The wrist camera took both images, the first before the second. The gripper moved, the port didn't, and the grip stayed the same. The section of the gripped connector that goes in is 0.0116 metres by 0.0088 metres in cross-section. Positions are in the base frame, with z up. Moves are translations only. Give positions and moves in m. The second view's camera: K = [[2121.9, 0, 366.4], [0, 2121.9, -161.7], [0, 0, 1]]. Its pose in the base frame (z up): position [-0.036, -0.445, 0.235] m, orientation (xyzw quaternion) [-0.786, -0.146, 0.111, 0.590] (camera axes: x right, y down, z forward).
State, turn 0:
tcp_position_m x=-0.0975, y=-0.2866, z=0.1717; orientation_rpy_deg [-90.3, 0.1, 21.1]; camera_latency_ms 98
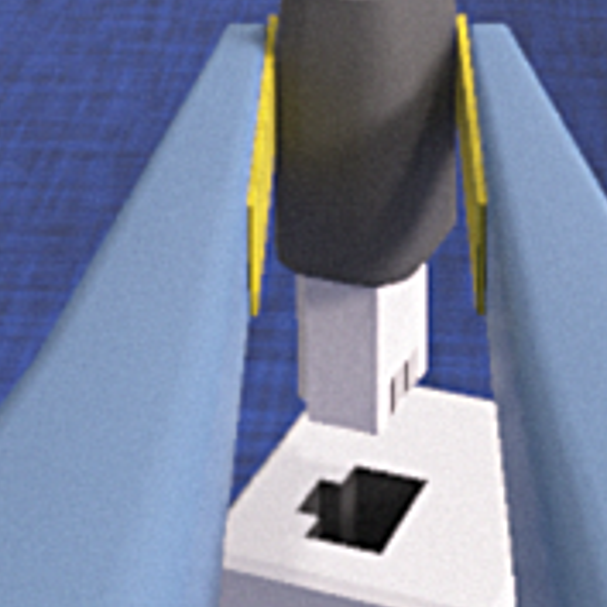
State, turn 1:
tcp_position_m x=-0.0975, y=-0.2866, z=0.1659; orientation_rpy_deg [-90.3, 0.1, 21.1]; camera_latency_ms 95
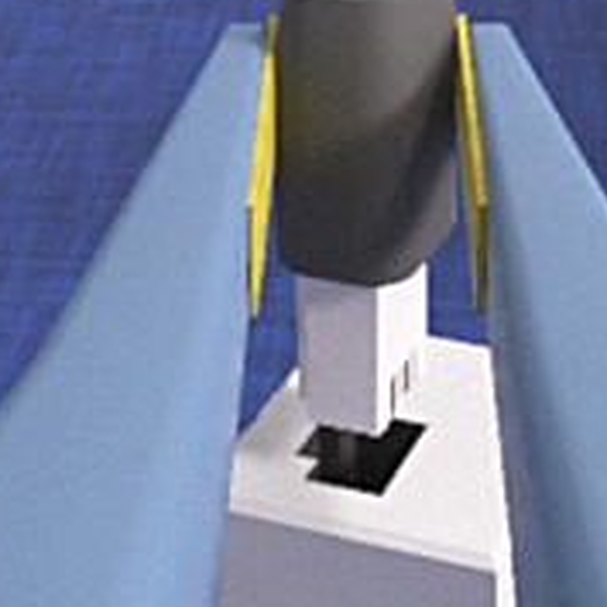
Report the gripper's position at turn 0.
x=-0.0975, y=-0.2866, z=0.1717
